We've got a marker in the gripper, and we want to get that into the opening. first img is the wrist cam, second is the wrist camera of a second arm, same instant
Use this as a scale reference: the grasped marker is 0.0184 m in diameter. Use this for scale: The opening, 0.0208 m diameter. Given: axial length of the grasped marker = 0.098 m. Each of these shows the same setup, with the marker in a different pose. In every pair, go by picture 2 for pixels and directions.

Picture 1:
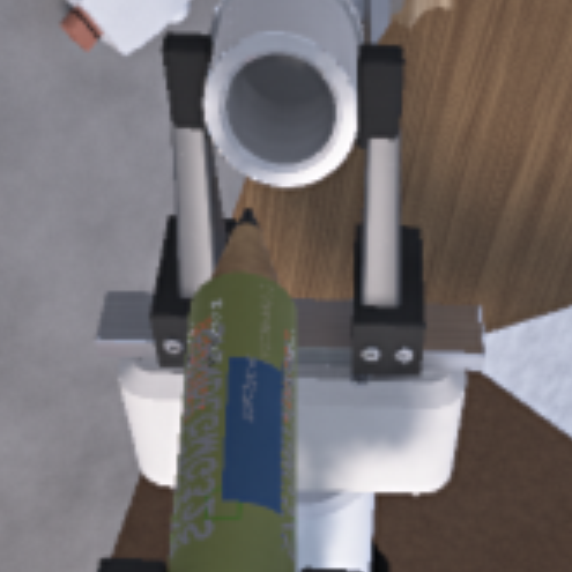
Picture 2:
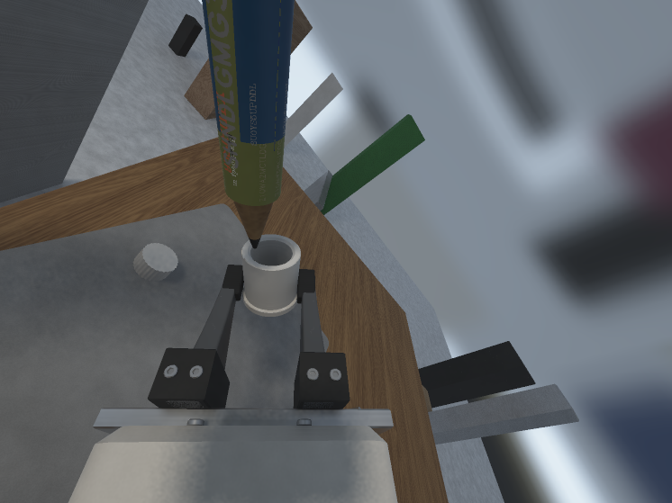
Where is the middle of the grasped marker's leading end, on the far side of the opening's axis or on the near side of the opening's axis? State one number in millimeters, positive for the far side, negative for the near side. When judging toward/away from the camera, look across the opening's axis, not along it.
-12.7

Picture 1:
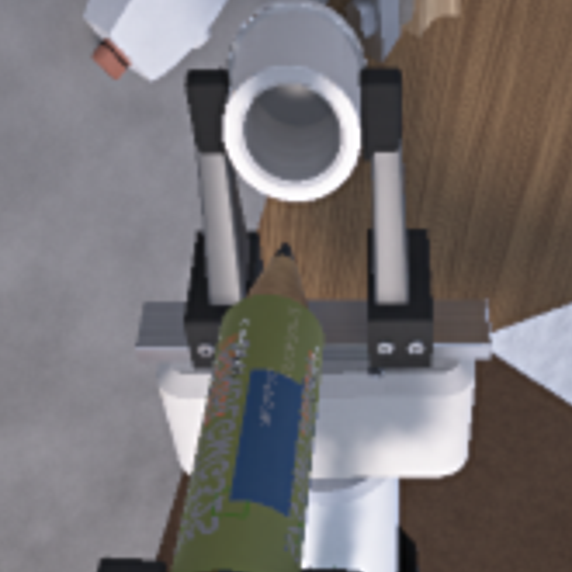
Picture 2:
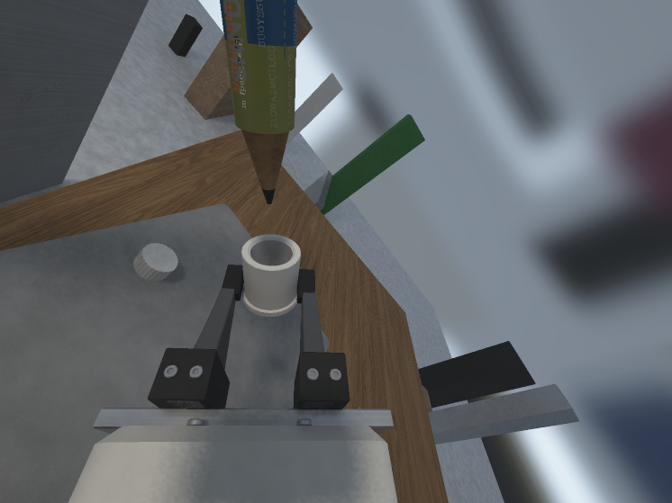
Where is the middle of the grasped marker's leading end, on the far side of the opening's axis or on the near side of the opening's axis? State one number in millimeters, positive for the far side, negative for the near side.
-7.8

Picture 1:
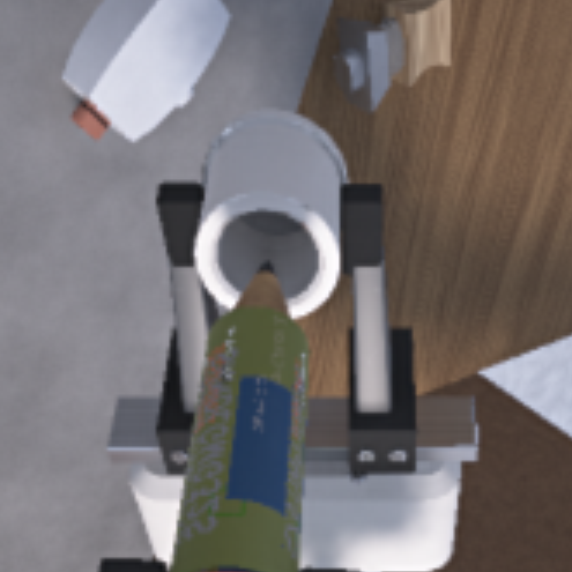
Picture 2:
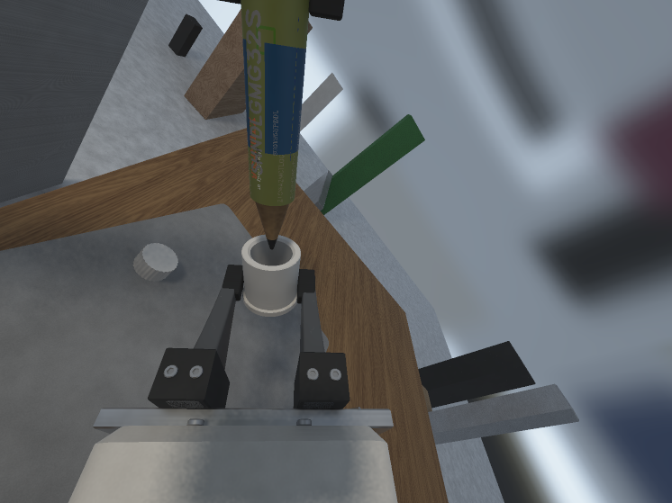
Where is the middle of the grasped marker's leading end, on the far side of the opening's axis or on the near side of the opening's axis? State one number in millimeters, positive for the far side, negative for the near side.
0.0

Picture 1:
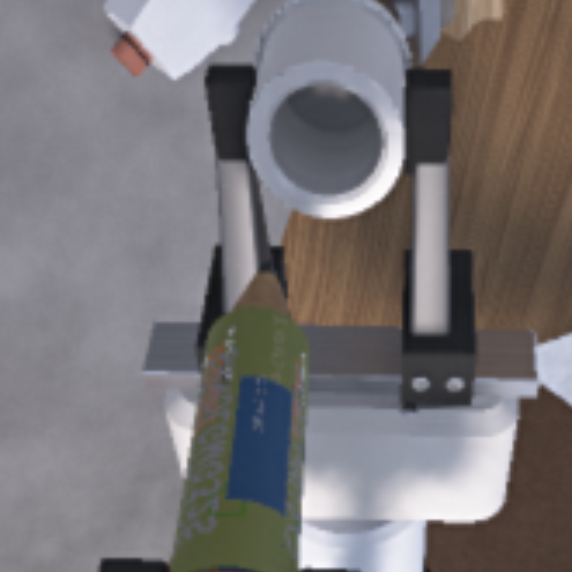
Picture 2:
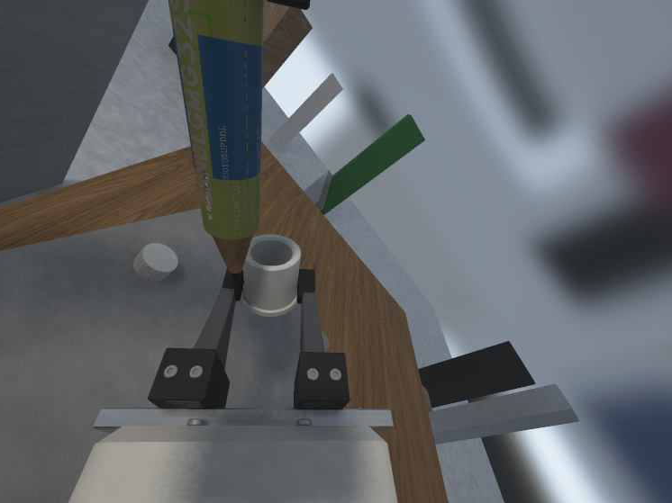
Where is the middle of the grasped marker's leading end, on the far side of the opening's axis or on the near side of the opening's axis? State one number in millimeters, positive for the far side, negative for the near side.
-21.7
